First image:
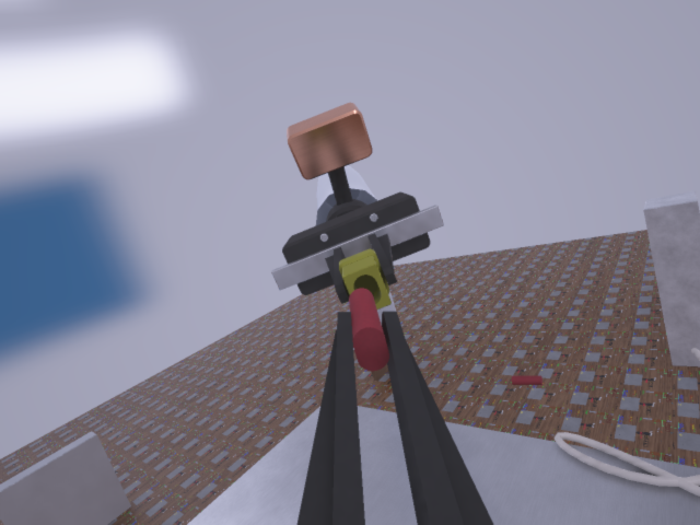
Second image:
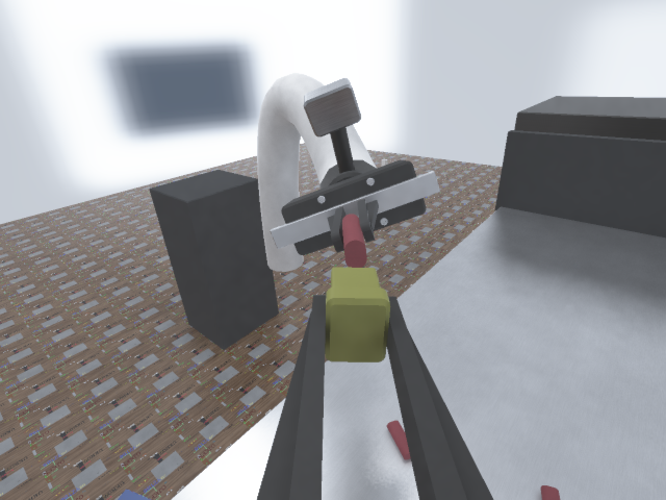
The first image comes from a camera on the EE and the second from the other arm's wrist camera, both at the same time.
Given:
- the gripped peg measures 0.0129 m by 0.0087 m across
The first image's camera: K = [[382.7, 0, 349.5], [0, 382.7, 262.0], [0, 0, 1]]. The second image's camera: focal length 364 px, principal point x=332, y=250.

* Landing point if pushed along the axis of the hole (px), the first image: x=359, y=285
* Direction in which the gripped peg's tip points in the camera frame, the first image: [-0.03, -0.24, 0.97]
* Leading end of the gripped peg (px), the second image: x=355, y=255

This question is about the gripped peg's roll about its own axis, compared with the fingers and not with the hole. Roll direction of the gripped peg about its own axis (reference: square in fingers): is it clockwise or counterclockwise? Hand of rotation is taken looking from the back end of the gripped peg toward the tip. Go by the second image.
Counterclockwise
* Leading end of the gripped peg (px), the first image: x=362, y=305

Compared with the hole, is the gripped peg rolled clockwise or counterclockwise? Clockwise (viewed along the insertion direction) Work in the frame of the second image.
Clockwise
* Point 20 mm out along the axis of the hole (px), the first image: x=371, y=307
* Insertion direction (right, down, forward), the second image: [0.00, 0.40, -0.92]

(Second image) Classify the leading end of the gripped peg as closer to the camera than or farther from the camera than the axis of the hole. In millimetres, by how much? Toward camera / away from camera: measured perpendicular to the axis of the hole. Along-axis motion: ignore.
Closer, 3 mm

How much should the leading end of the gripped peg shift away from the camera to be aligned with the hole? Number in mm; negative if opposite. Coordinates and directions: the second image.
3
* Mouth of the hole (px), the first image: x=367, y=290
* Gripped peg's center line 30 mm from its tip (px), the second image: x=351, y=229
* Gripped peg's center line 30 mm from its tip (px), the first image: x=369, y=343
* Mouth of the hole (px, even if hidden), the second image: x=352, y=292
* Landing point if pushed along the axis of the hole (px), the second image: x=359, y=283
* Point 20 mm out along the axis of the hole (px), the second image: x=349, y=266
